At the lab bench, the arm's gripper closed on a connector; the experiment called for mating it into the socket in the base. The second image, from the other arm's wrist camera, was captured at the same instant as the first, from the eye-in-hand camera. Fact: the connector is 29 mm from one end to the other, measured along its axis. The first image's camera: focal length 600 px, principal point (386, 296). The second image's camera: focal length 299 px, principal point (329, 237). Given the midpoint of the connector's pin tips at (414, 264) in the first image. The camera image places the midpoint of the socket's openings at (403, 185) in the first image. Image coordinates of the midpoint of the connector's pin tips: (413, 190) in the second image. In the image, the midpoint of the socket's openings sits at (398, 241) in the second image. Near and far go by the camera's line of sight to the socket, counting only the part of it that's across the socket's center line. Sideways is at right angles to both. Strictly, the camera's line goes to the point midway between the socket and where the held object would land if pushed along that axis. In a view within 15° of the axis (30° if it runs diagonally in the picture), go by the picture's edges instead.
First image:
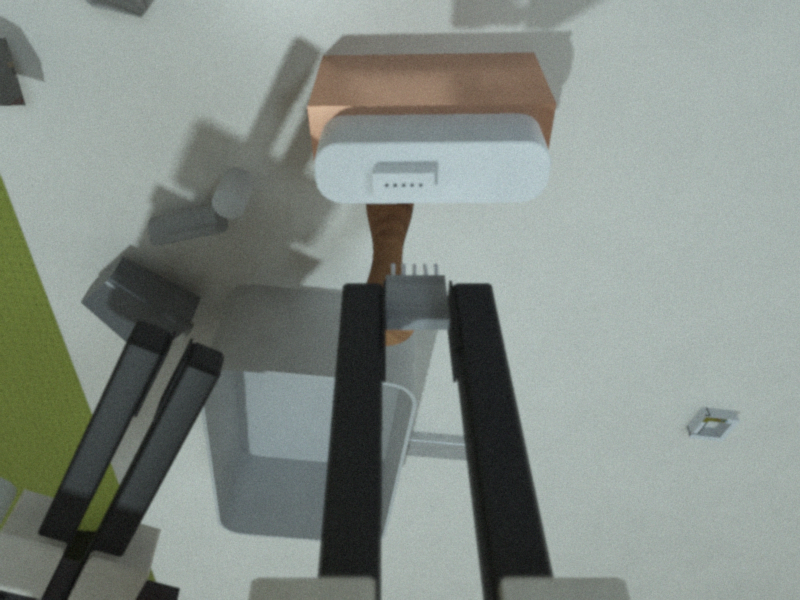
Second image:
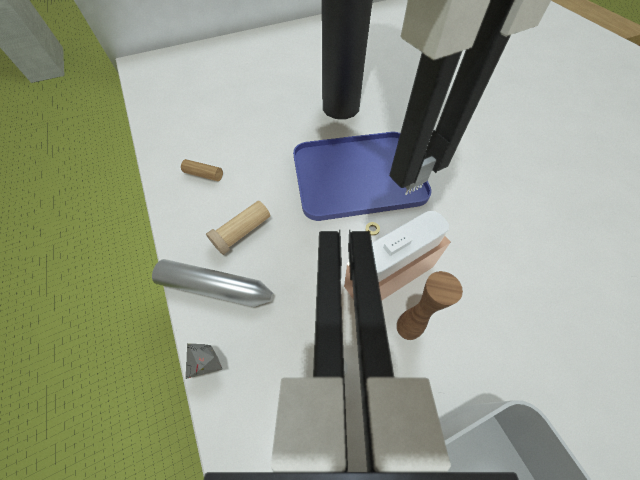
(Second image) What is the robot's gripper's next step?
Move the connector 3.9 mm right and 7.2 mm towards the camera. Then push it straight in.
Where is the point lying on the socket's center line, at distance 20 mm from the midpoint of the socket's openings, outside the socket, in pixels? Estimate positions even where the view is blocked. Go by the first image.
(403, 212)
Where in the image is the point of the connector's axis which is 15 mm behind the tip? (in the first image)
(416, 294)
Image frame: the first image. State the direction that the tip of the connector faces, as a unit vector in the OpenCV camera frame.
[0.00, -0.65, 0.76]
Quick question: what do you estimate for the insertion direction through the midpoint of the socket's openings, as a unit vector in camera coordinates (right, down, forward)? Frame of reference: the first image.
[0.03, -0.66, 0.75]
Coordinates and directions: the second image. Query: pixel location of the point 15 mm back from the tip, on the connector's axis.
(418, 176)
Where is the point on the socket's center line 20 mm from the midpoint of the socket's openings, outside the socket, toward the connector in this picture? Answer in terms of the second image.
(403, 229)
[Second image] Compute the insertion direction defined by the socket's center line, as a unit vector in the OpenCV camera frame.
[-0.01, 0.52, 0.85]
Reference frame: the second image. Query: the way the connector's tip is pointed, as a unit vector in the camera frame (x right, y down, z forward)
[-0.02, 0.55, 0.84]
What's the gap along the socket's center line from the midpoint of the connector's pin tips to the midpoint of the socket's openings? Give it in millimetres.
61.6 mm
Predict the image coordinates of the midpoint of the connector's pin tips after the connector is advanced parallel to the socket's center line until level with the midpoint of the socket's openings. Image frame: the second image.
(396, 233)
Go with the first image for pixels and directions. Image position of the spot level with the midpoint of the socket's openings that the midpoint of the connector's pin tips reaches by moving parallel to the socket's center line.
(413, 169)
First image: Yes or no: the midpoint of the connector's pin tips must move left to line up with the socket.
Yes
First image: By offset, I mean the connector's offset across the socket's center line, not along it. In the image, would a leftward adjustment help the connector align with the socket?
Yes
